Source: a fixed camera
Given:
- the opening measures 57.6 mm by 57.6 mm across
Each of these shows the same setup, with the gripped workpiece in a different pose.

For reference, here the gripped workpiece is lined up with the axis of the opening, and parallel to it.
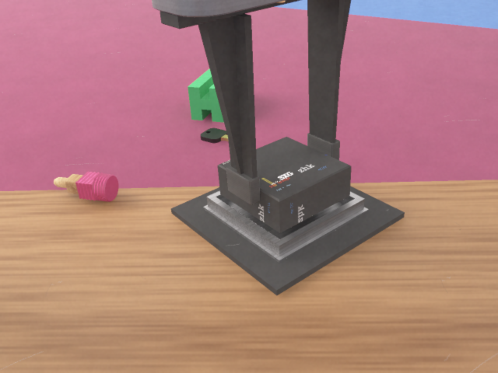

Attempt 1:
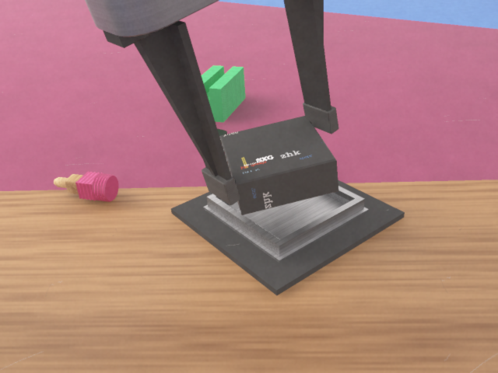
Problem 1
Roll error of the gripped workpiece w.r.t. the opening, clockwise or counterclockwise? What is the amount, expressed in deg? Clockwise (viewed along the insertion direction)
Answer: Clockwise, 28 deg

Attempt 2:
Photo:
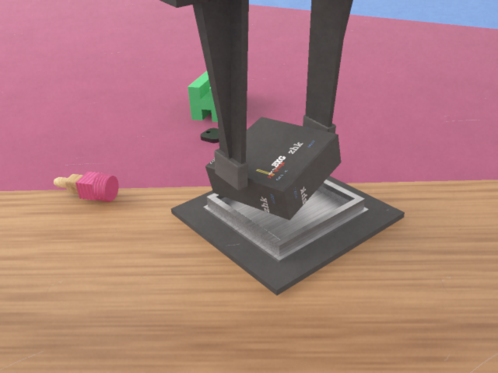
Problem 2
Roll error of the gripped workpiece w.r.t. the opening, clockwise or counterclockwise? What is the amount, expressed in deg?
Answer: Counterclockwise, 13 deg

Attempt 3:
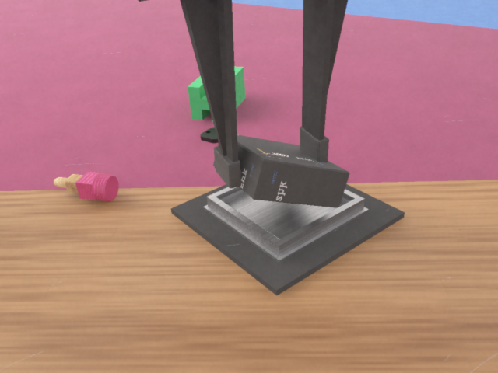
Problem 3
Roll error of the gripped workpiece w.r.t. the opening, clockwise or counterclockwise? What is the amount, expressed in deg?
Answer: Clockwise, 14 deg

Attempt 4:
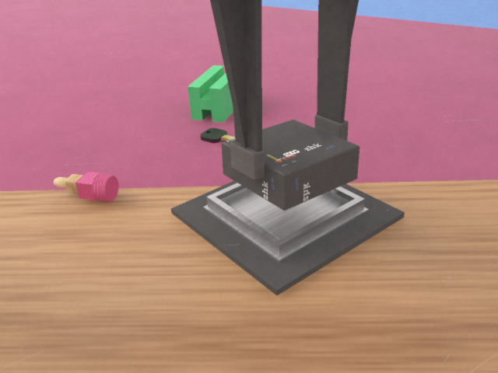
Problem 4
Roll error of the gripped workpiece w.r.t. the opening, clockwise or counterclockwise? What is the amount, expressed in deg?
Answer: Clockwise, 1 deg

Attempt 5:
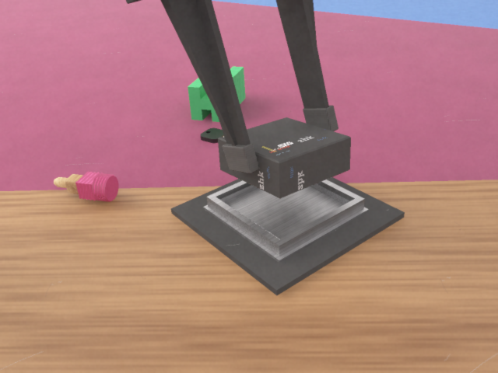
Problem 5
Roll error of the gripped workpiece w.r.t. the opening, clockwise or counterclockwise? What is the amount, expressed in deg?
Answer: 0 deg

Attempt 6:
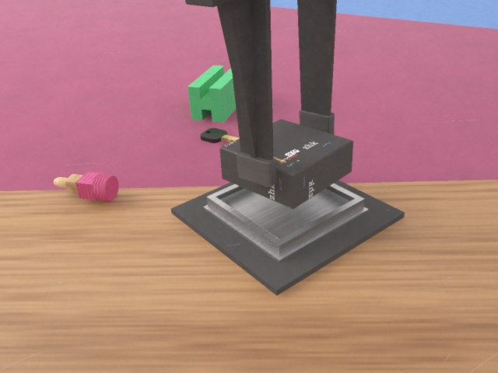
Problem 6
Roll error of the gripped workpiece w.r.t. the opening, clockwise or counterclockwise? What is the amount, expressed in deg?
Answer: Counterclockwise, 8 deg

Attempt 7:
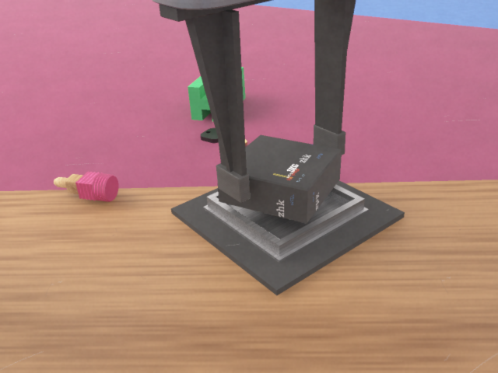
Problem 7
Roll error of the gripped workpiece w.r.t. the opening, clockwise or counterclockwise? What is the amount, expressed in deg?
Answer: Counterclockwise, 24 deg
